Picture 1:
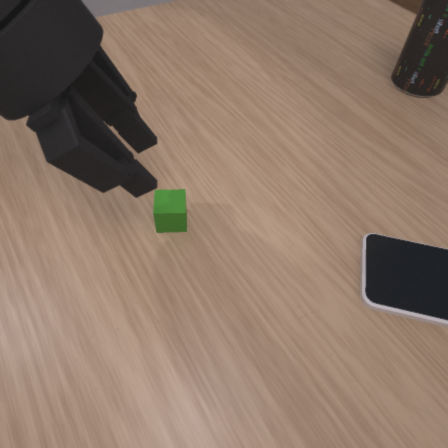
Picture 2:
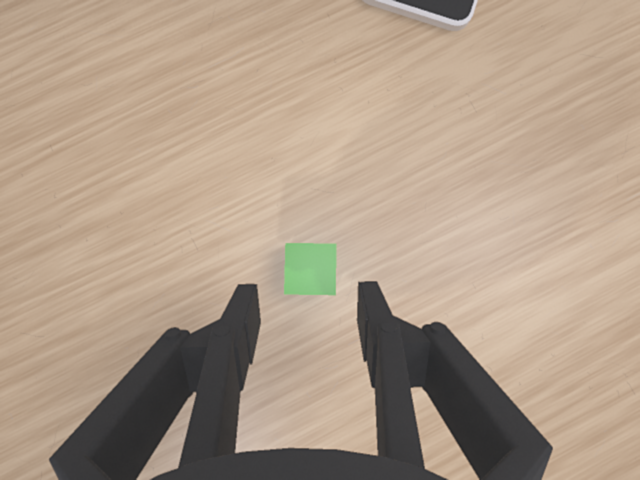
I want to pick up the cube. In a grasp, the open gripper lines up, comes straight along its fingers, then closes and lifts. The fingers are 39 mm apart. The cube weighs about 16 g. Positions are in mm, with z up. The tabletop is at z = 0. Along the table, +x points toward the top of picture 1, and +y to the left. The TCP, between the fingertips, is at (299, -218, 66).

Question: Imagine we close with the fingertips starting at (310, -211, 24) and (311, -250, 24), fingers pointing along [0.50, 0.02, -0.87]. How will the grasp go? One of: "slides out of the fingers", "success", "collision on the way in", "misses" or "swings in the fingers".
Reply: success
